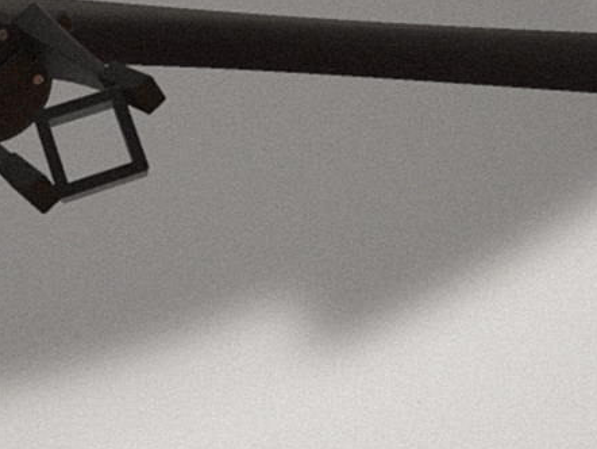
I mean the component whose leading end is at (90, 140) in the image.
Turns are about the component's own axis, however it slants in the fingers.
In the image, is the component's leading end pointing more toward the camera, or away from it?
toward
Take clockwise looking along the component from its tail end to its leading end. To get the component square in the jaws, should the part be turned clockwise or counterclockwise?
clockwise
